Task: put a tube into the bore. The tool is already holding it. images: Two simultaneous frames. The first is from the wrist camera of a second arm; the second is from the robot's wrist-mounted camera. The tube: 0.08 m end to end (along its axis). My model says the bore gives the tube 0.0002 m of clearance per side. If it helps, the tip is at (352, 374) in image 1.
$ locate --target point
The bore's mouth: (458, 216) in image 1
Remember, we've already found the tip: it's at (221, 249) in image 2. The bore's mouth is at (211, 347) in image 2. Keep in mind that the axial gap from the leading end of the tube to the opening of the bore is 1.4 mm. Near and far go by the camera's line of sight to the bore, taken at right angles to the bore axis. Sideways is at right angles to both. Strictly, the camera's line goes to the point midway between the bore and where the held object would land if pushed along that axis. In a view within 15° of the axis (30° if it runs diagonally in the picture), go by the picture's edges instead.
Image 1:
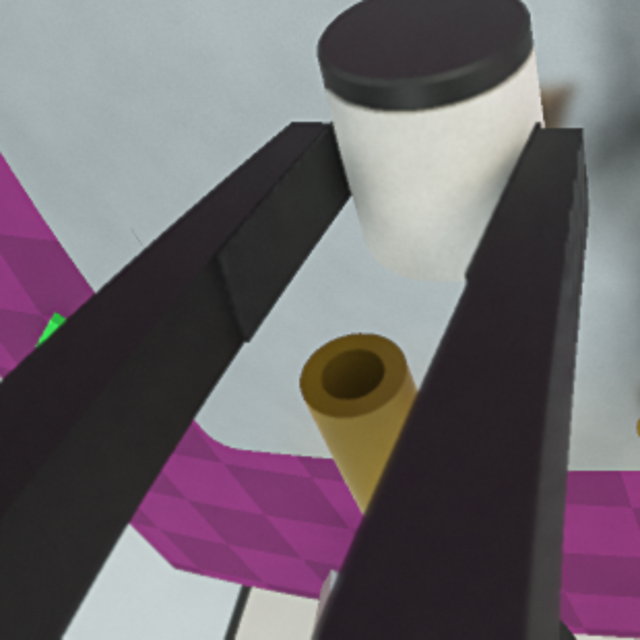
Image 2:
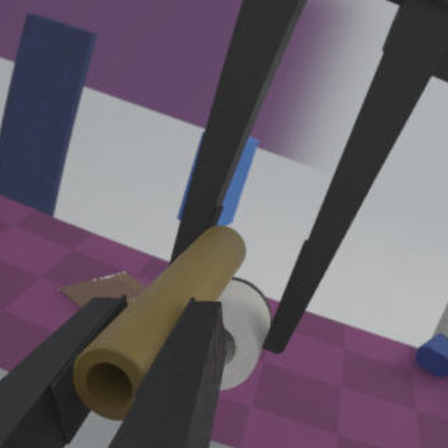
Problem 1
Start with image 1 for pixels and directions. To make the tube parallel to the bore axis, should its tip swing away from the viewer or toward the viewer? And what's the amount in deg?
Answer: 2° away
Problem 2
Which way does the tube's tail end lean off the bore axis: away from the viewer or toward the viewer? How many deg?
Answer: 2° away
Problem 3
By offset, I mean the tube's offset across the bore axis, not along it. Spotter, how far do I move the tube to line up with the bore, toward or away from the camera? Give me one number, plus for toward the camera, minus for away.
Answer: -22.6 mm
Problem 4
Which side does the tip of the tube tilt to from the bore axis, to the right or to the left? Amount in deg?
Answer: 1° left
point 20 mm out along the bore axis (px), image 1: (483, 323)
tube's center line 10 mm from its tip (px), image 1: (375, 426)
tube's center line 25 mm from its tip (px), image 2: (197, 278)
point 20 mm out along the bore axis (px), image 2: (193, 376)
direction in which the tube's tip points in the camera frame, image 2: [0.03, -0.20, 0.98]
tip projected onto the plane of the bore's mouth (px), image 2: (223, 248)
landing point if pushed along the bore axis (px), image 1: (349, 365)
